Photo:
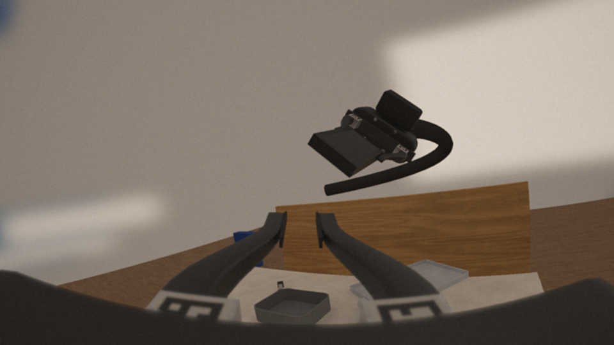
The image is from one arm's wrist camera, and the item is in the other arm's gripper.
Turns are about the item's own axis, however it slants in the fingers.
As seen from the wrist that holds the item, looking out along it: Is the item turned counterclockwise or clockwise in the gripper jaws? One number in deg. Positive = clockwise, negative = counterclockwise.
-3
